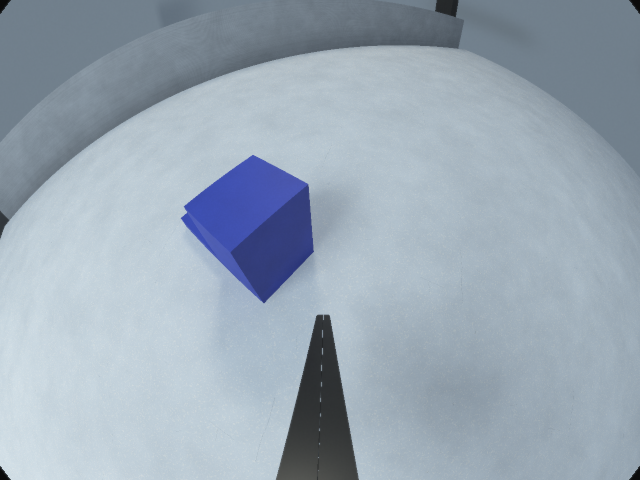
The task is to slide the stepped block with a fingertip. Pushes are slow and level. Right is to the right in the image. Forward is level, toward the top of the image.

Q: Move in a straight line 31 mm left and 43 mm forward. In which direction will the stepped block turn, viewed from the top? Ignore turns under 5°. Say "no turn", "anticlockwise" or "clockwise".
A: no turn
